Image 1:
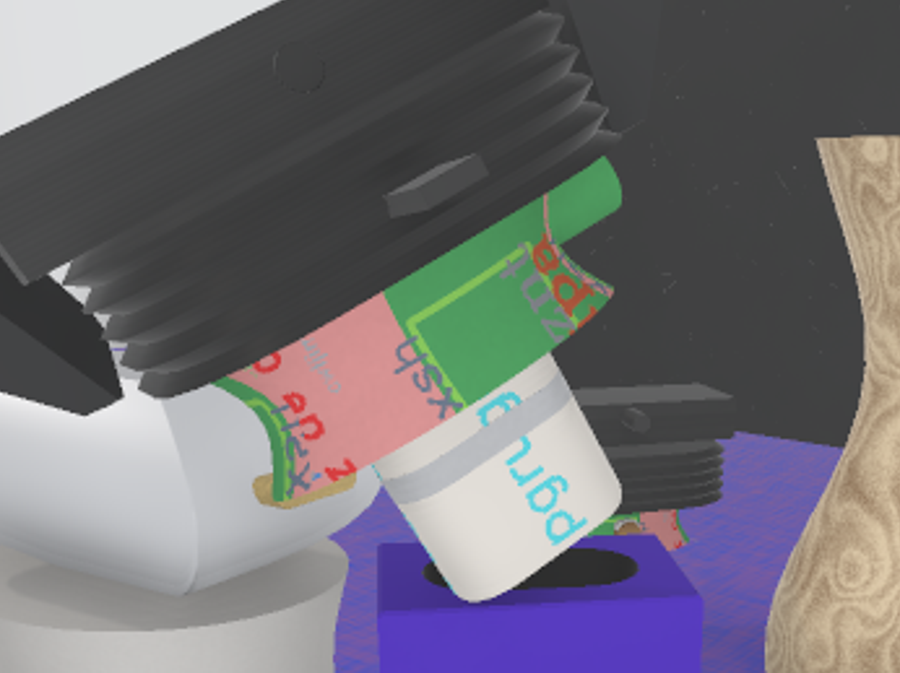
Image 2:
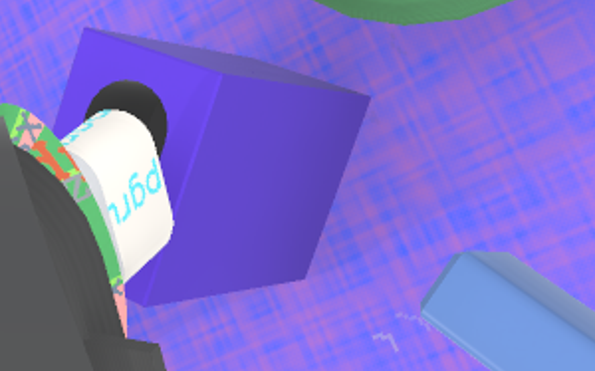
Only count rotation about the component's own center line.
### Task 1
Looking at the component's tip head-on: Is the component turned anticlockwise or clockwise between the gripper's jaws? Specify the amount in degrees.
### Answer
22° clockwise
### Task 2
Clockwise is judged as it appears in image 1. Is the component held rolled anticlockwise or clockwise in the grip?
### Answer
Anticlockwise
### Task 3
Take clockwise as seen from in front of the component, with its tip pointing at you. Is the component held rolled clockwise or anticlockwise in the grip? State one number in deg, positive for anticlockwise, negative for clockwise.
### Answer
-22
